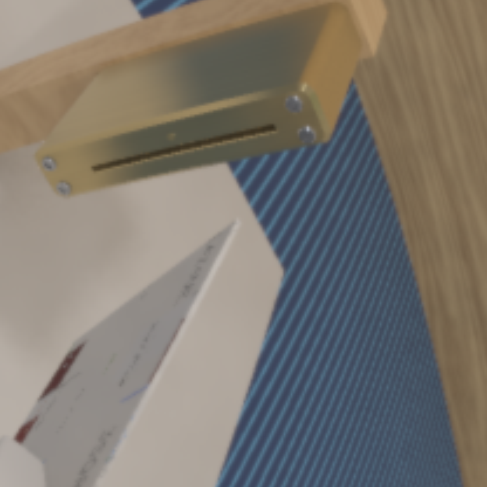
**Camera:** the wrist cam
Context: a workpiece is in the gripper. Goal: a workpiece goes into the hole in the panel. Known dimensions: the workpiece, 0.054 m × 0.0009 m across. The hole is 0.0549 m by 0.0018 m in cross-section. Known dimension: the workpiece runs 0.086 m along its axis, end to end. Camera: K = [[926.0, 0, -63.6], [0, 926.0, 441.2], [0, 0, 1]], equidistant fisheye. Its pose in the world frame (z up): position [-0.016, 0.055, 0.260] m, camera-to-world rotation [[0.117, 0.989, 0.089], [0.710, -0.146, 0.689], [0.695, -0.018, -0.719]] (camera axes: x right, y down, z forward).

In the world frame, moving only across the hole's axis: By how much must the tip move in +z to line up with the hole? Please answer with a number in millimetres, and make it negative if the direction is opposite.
-22.7
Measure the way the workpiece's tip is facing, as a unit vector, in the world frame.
[-0.63, 0.78, 0.04]
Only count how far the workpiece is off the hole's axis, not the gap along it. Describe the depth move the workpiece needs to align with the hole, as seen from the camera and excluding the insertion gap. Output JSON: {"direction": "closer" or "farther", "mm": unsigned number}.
{"direction": "farther", "mm": 21.8}
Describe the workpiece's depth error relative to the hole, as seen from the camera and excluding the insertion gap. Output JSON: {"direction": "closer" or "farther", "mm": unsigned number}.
{"direction": "closer", "mm": 21.8}
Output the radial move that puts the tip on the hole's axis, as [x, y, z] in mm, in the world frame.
[5.5, 4.3, -22.7]
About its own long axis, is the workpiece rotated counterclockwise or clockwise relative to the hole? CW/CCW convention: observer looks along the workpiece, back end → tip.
Counterclockwise
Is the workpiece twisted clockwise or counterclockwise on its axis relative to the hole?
Counterclockwise
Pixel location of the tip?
(149, 287)
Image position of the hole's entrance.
(178, 149)
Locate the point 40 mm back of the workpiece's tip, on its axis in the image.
(55, 445)
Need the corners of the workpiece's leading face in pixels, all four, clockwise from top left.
(79, 337), (232, 221), (236, 225), (82, 340)
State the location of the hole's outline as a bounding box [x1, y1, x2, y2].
[91, 125, 273, 172]
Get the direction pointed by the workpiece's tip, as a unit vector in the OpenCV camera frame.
[0.51, -0.73, 0.45]
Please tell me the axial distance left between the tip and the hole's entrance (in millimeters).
69.0 mm
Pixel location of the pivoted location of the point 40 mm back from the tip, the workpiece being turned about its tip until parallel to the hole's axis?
(62, 444)
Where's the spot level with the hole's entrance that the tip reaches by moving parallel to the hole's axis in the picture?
(245, 107)
